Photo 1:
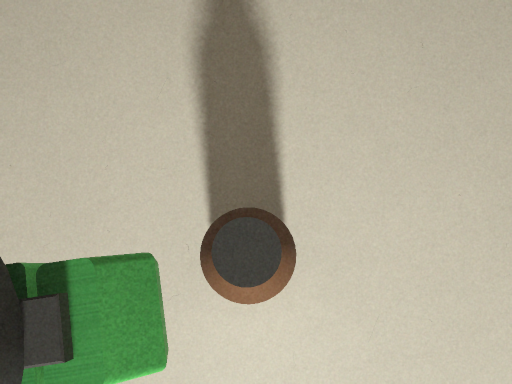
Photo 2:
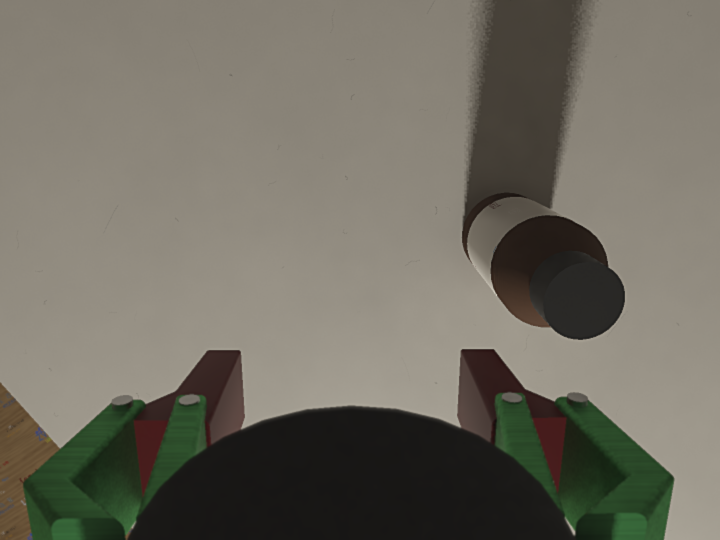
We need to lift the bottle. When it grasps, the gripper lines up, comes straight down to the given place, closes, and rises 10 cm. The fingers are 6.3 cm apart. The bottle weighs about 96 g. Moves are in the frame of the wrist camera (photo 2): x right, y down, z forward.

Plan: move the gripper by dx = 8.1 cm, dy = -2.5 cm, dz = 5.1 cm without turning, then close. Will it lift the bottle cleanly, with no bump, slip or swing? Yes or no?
Yes

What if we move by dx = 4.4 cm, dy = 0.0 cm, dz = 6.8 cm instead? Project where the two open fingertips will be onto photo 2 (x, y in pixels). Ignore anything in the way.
(385, 351) and (538, 351)

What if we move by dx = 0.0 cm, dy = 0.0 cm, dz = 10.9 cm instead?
(289, 339) and (420, 339)

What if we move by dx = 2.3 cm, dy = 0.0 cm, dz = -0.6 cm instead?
(318, 389) and (542, 388)
